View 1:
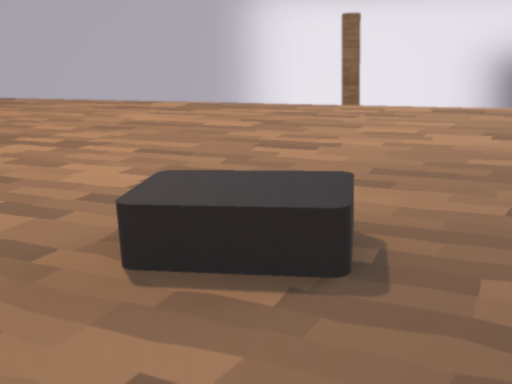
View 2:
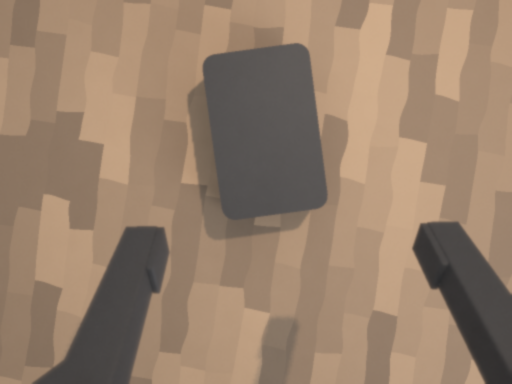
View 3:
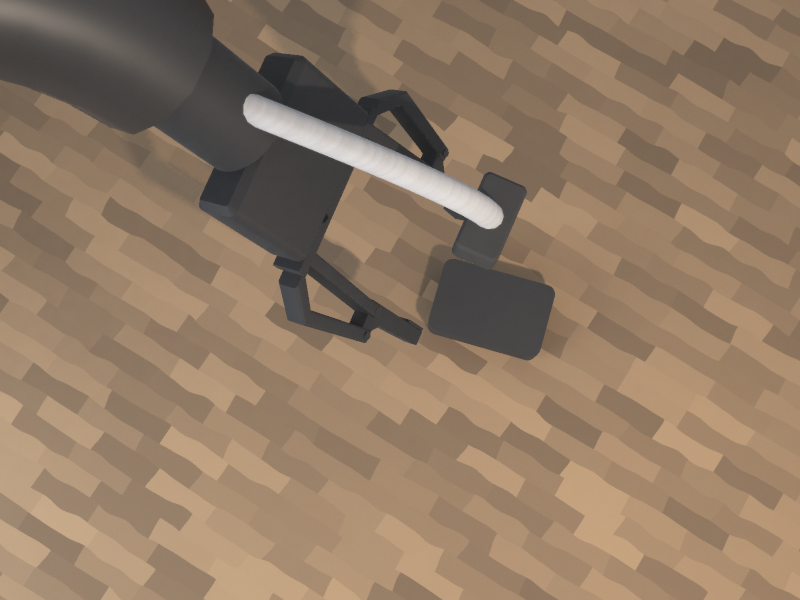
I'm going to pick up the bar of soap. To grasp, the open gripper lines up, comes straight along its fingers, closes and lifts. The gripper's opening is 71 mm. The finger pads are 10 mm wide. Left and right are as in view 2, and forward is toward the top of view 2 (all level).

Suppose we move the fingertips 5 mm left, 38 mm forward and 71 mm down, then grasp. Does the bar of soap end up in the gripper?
Yes

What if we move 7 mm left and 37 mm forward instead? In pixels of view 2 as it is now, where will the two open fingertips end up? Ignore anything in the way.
(139, 109) and (391, 106)

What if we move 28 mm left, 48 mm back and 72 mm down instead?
(144, 314) and (292, 312)

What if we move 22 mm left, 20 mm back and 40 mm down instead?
(133, 273) and (314, 270)

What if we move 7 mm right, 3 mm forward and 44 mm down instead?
(209, 213) and (386, 210)
